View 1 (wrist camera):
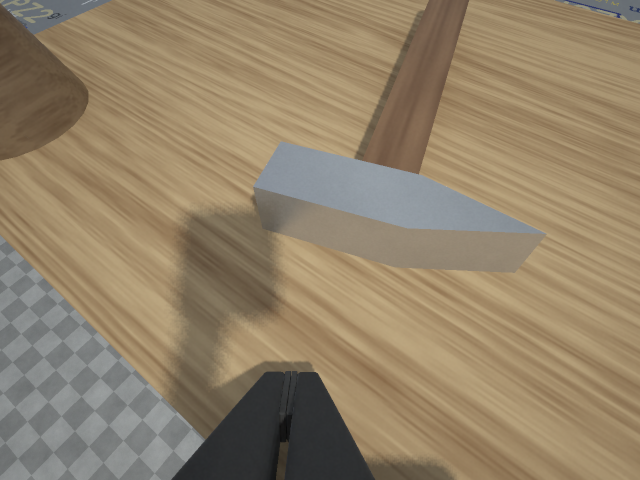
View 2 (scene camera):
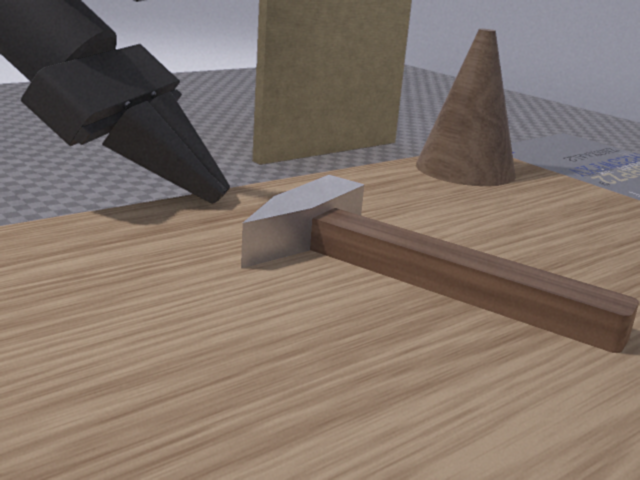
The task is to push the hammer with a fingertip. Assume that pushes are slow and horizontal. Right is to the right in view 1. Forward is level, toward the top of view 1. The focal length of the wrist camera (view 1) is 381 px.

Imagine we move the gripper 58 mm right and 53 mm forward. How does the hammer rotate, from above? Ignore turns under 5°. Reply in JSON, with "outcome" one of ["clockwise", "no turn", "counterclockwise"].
{"outcome": "counterclockwise"}

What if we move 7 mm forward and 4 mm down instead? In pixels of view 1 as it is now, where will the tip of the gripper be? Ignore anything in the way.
(293, 364)

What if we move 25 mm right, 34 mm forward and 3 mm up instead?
(367, 281)

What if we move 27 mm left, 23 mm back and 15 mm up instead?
(170, 467)
